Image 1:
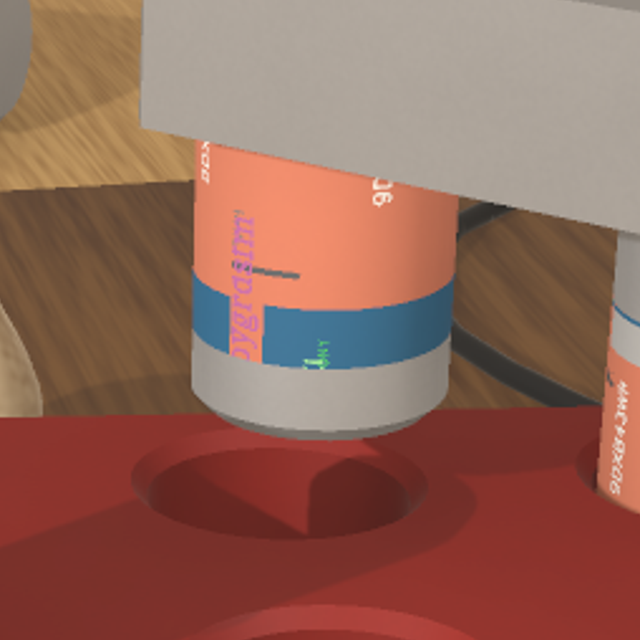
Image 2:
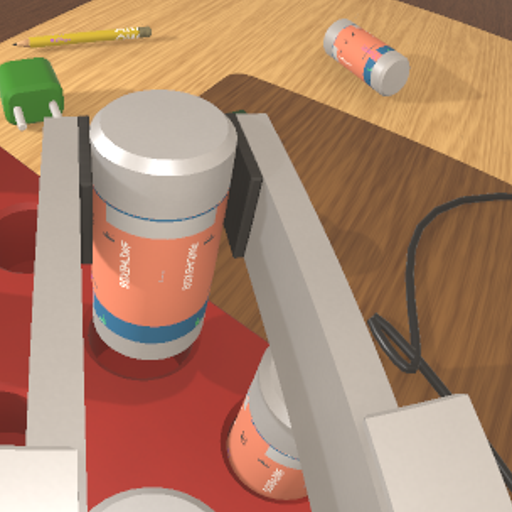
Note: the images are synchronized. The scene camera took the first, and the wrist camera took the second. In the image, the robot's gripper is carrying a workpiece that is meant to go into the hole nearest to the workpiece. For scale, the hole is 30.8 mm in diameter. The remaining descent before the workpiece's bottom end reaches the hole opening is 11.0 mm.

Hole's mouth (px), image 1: (278, 481)
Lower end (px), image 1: (318, 400)
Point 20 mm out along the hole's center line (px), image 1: (285, 320)
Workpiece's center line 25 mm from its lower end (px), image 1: (325, 192)
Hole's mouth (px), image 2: (141, 329)
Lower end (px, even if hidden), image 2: (147, 318)
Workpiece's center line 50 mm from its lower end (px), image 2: (160, 170)
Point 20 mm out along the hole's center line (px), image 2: (145, 284)
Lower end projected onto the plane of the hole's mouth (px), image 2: (145, 341)
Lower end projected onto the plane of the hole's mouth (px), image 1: (314, 488)
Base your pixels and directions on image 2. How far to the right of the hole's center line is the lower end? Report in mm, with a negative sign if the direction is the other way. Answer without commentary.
1.4
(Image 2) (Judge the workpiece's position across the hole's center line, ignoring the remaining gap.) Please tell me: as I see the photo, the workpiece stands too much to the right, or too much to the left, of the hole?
Too much to the right
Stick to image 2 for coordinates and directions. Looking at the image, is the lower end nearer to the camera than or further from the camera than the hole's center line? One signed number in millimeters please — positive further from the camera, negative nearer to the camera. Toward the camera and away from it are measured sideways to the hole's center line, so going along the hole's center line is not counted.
-4.3
